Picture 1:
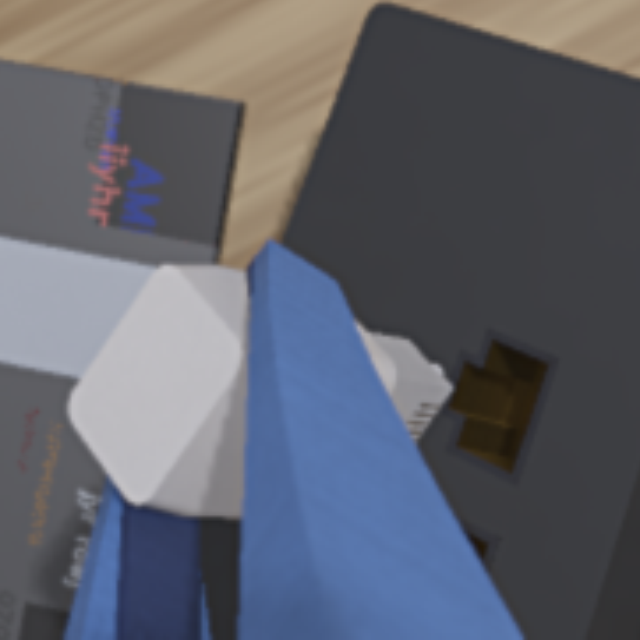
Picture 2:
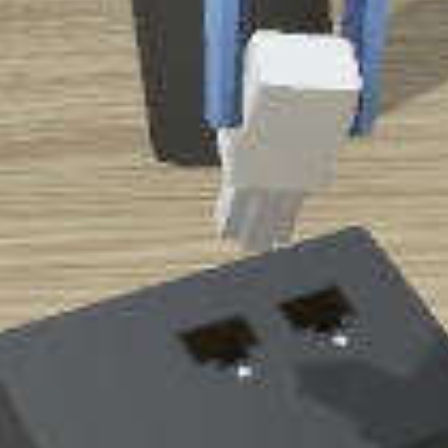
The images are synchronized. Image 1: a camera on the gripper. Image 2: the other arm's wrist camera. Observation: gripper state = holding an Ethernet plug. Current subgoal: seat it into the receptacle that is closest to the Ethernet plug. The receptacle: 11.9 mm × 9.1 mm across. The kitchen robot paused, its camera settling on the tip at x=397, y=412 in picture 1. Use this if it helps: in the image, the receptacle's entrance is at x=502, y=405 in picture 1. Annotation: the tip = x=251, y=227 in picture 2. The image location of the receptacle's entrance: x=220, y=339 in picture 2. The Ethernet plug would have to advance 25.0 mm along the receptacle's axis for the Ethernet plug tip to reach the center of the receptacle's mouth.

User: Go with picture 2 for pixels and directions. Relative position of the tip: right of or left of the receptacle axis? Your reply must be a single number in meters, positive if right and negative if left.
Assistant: 0.0021
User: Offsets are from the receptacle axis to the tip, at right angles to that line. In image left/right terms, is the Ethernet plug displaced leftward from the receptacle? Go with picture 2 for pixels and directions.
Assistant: No
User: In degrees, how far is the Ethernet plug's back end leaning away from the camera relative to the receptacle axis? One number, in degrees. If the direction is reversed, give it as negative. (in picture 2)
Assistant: -2
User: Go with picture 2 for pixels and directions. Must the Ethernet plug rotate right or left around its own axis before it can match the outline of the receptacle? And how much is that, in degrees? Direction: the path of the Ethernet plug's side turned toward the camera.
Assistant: Right, 19 degrees
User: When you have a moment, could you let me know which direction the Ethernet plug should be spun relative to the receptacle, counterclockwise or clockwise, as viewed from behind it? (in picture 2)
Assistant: Counterclockwise
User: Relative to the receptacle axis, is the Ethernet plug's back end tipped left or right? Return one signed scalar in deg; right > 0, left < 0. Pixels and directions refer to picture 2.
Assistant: 6
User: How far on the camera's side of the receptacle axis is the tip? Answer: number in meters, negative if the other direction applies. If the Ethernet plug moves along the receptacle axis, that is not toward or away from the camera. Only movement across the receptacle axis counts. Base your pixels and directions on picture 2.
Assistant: -0.0023
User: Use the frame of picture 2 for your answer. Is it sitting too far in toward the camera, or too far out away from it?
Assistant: Too far out away from it
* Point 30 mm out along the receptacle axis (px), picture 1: x=379, y=371
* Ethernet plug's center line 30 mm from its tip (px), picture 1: x=205, y=388
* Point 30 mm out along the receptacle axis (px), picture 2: x=240, y=212
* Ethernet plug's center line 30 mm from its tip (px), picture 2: x=295, y=94
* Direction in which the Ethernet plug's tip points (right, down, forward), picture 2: [-0.24, 0.67, 0.71]
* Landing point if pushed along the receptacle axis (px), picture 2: x=233, y=331
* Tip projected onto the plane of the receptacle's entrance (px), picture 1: x=498, y=435
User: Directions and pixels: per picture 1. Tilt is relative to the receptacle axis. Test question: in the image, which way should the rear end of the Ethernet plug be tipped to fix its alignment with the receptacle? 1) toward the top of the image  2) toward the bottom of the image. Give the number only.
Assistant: 1
